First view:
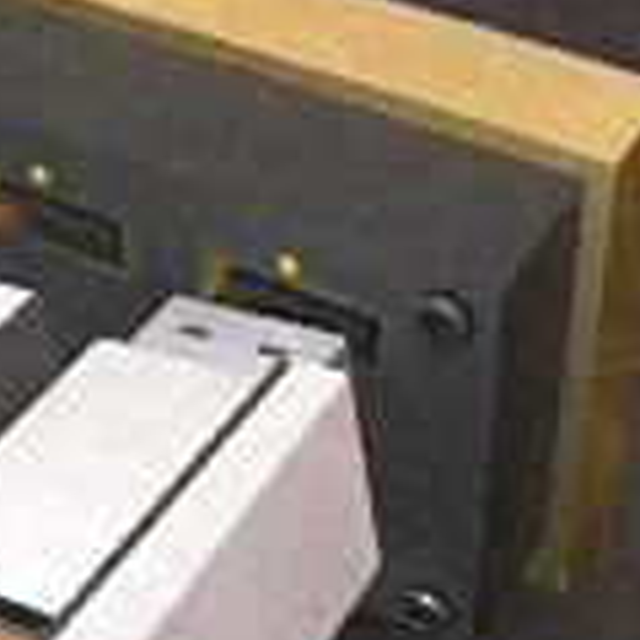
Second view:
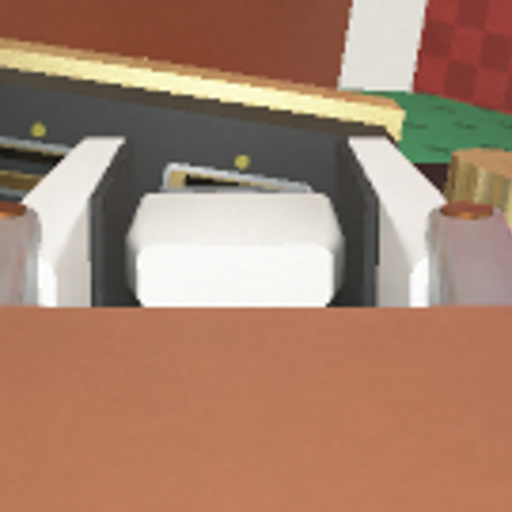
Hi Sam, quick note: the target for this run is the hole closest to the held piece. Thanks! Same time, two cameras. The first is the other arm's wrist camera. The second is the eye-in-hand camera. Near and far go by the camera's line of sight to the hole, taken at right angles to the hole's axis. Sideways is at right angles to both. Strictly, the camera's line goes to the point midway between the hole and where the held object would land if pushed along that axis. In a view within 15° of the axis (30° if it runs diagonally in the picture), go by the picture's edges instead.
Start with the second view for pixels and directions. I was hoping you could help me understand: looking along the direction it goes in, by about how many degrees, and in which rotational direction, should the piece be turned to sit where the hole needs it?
9° clockwise
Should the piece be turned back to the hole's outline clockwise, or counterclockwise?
clockwise
